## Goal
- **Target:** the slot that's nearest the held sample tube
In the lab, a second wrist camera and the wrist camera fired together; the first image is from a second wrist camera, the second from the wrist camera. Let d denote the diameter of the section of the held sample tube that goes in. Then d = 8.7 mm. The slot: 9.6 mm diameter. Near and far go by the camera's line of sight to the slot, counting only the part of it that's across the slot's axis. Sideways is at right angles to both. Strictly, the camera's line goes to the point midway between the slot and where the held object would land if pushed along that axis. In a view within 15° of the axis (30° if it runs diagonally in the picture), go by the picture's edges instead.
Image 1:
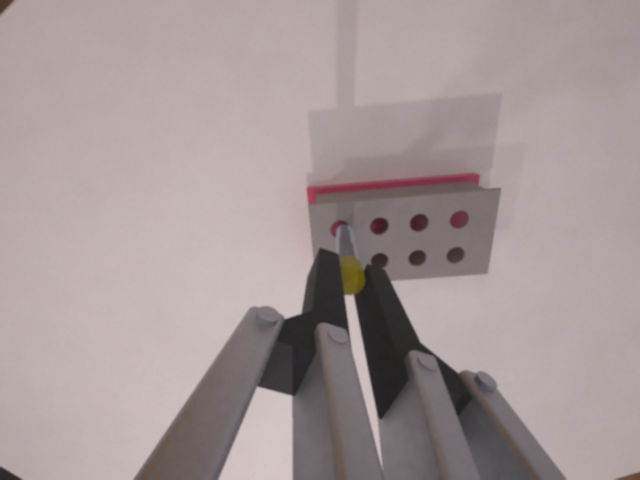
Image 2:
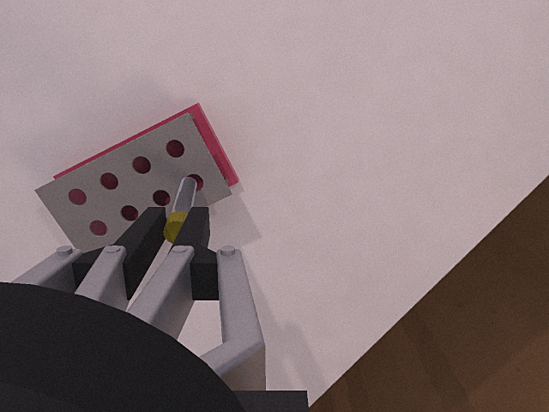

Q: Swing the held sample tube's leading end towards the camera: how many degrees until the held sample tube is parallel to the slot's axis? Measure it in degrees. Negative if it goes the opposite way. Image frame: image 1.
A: +6
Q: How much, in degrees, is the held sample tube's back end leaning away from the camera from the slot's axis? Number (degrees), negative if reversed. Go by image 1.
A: -6
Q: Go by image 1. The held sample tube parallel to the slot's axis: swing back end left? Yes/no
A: no
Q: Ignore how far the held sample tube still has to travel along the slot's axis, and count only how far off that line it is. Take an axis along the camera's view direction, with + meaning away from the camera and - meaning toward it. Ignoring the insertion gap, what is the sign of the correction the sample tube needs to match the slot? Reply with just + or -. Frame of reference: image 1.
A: -
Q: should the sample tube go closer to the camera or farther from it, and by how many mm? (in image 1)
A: closer to the camera, 1.3 mm
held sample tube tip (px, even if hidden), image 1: x=344, y=232
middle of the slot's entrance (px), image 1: x=340, y=229
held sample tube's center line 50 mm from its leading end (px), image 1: x=348, y=273
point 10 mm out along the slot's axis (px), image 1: x=341, y=237
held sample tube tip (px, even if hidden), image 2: x=188, y=183
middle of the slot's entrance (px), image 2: x=194, y=183
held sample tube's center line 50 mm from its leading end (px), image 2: x=178, y=225
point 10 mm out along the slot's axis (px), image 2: x=190, y=188
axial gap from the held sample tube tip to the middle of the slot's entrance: 1.5 mm
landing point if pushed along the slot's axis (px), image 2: x=189, y=183
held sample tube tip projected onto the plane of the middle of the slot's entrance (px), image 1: x=344, y=231
